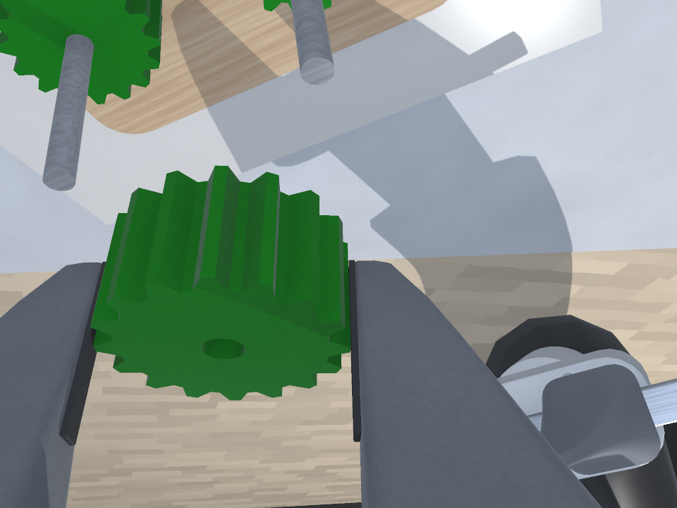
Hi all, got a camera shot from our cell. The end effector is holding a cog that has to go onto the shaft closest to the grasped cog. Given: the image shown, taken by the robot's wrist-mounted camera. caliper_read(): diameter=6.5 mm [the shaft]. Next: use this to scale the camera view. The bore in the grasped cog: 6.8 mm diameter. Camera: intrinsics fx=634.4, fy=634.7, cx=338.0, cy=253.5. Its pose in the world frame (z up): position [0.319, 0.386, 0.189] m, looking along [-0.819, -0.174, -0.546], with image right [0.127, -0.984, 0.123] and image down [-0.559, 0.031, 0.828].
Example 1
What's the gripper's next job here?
Tilt the cog's tail end 6.1° right and 2.7° to the far side, pivoting on its leading end. Move the cog 18 mm right and 10 mm to the near side. Then push it straight on.
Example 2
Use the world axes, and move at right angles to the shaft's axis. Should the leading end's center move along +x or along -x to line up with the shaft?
+x
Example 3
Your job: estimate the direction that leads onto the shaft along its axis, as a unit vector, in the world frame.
[0.00, 0.00, -1.00]
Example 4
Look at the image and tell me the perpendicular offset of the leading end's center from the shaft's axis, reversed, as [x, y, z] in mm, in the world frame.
[12.3, -16.6, 0.0]
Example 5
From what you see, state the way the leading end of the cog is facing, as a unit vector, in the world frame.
[-0.03, -0.11, -0.99]
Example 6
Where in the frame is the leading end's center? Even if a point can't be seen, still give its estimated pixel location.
(234, 245)
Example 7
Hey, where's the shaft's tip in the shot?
(317, 71)
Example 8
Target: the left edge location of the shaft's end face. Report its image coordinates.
(300, 72)
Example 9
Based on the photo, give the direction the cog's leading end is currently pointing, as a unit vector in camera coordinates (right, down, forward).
[-0.02, -0.81, 0.59]
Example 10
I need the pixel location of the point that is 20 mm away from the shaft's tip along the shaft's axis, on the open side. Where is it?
(329, 150)
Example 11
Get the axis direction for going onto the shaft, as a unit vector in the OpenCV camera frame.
[-0.12, -0.83, 0.55]
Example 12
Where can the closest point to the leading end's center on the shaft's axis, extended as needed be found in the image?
(337, 199)
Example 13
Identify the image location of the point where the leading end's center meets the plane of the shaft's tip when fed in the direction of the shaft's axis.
(229, 118)
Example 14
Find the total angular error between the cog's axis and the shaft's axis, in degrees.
6.7
